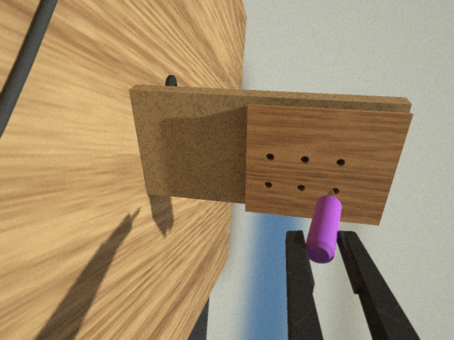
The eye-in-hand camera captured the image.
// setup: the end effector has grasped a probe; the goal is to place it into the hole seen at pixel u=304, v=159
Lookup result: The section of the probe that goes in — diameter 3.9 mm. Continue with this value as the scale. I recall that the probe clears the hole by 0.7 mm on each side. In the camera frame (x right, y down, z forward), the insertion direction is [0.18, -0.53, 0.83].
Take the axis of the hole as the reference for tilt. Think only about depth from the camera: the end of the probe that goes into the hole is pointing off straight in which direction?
Away from the camera

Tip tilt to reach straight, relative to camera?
5° toward the camera.

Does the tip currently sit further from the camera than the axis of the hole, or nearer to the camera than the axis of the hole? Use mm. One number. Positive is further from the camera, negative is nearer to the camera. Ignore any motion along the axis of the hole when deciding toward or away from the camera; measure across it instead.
8.0

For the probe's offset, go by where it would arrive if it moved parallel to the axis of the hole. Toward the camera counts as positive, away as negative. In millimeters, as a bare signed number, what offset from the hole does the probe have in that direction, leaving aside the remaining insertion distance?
-8.0

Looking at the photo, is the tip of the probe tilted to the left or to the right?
To the right.

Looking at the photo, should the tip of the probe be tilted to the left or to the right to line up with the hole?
To the left.
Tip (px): (332, 189)
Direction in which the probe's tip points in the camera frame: [0.36, -0.46, 0.81]
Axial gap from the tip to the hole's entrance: 22.0 mm
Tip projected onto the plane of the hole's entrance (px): (329, 168)
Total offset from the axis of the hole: 16.0 mm
